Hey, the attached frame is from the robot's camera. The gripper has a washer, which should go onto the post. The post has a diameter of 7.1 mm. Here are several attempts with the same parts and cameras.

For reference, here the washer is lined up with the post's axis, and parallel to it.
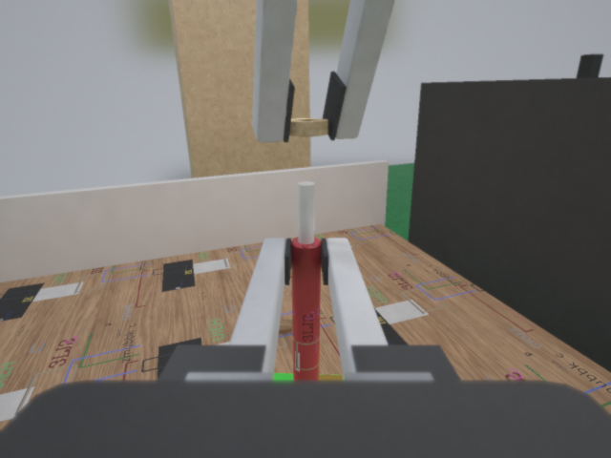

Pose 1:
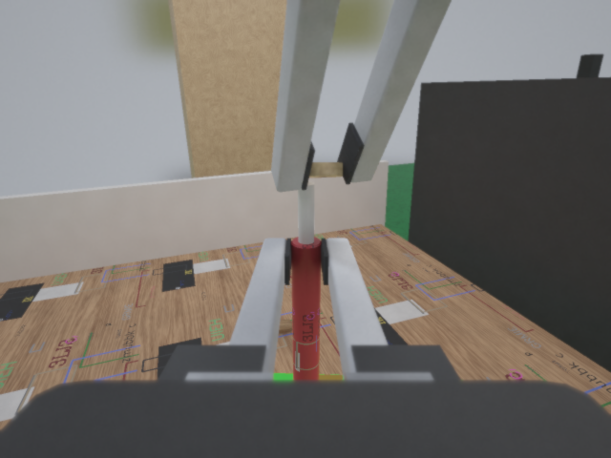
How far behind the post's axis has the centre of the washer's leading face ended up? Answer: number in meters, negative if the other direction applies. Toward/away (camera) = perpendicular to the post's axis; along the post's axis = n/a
0.0005

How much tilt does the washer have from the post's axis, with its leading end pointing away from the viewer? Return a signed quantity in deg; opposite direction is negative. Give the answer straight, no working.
-16
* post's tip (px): [306, 183]
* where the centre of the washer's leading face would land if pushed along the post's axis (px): [321, 183]

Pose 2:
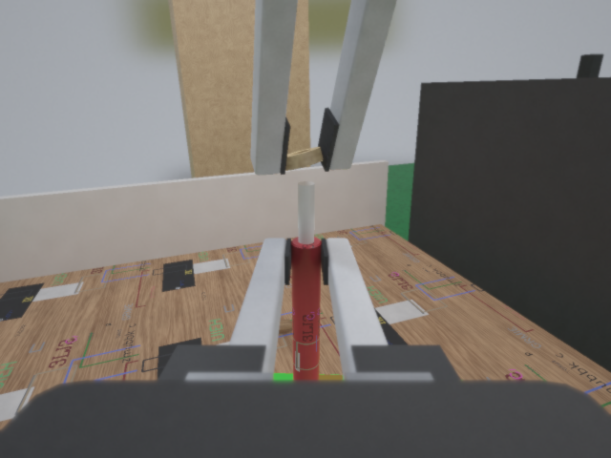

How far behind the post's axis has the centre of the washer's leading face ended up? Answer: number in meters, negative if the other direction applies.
0.0034

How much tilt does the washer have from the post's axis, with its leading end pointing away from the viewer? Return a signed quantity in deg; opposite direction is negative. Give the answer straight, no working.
-5
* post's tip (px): [306, 183]
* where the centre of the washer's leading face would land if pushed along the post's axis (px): [303, 181]

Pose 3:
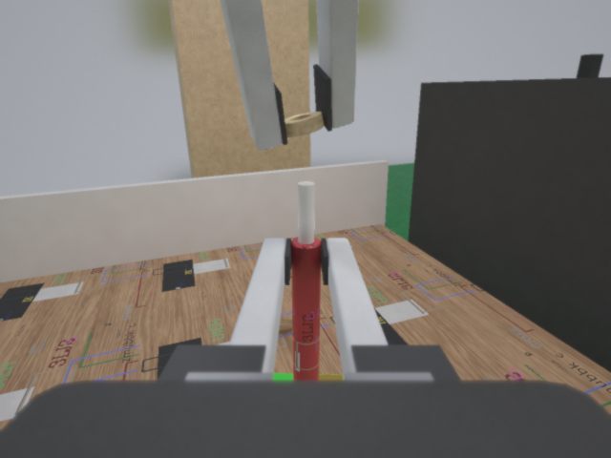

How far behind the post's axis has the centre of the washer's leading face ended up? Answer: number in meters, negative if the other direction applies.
0.0033

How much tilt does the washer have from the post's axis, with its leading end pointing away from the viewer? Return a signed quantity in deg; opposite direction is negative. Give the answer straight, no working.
5
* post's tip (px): [306, 183]
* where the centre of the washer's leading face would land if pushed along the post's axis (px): [303, 181]

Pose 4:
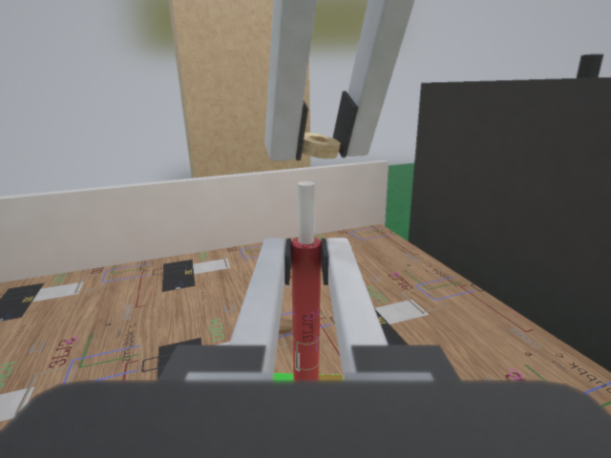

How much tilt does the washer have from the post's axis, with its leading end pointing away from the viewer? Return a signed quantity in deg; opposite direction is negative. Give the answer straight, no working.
6
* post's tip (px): [306, 183]
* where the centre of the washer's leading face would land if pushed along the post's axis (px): [316, 183]
